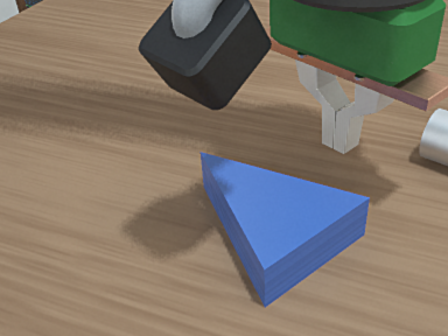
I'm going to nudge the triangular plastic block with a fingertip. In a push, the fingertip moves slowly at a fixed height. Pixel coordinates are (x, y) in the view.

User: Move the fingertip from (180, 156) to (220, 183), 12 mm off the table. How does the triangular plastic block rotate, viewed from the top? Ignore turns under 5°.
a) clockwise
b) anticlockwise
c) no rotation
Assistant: c
